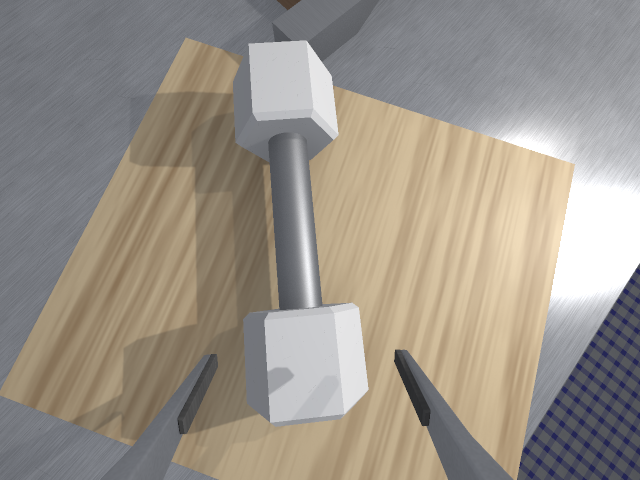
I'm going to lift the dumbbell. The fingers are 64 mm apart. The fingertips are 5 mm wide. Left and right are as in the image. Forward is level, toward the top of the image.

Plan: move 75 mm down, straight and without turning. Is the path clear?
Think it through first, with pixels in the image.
Path of the gripper's tip: (306, 357) to (308, 332)
Height above the table: 82 mm to 7 mm
After 49 mm, a finger hits the dumbbell at (247, 344).
Answer: No

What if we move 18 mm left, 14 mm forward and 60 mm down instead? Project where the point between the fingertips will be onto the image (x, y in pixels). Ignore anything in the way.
(277, 309)

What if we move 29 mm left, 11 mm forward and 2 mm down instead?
(228, 324)
